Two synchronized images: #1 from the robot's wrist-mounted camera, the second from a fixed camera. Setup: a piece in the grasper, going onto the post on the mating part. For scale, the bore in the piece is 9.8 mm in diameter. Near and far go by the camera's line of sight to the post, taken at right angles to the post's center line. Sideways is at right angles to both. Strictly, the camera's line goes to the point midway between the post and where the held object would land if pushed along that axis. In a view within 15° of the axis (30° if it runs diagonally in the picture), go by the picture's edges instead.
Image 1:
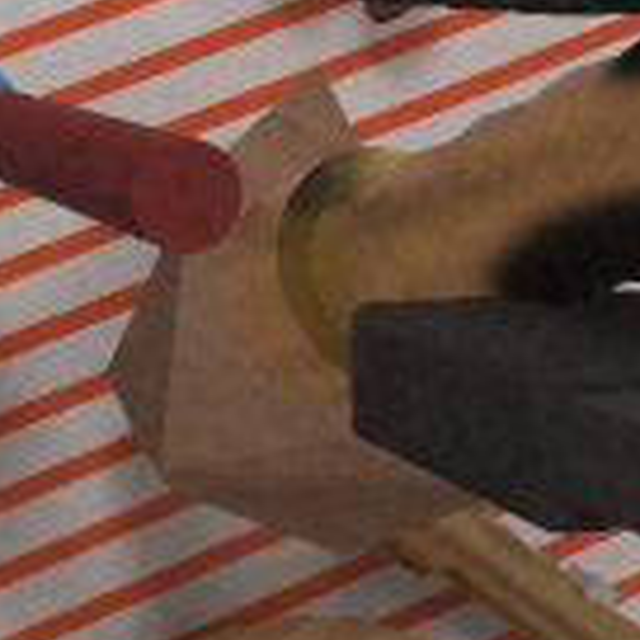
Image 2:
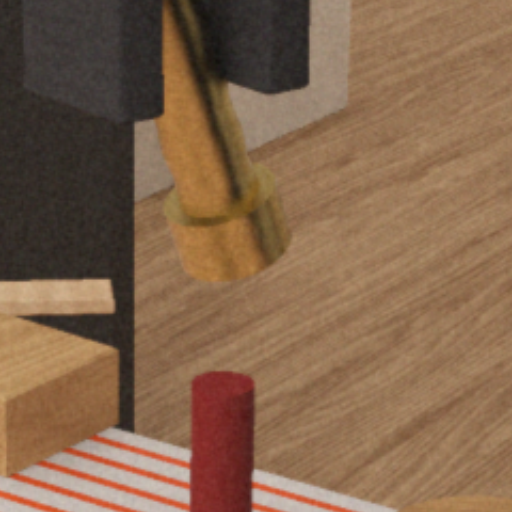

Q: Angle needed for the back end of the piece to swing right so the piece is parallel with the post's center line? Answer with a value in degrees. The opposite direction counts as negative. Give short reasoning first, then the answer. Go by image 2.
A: Leading end at [236, 249]
30 mm back along its center line: [178, 64]
If it were straight, that would be at [241, 39]
The difference has a component of 62.1 px left
At about 7.49 px/mm, that's 62.1 / 7.49 = 8.3 mm
Its back end leans asin(8.3 / 30) = 16° that way, so its leading end points right
Answer: 16
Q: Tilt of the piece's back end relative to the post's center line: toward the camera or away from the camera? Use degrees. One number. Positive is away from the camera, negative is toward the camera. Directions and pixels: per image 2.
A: -13
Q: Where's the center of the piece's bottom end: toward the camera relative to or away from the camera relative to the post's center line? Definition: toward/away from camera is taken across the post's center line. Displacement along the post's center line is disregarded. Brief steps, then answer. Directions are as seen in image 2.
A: Image 2: leading end at [236, 249], post at [223, 383]
Image 1: leading end at [330, 293], post at [187, 196]
Let g be the gap along the axis, d the offset away from image 2's camera, and s the offset to the right in image 2
s ≈ 1.6 mm
In image 2 it looks 18.6 mm out along the axis: 0.92 g + 0.39 d = 18.6
In image 1 it looks 11.2 mm out along the axis: 0.4 g + 0.87 d - 0.3 s = 11.2
Solving: g = 18.0 mm, d = 5.1 mm
Answer: Away
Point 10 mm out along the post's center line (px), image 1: [240, 214]
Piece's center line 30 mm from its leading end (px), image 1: [567, 194]
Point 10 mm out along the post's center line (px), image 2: [224, 317]
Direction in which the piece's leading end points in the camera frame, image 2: [0.26, 0.78, 0.57]
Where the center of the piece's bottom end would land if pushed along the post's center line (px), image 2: [234, 369]
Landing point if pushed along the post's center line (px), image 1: [224, 251]
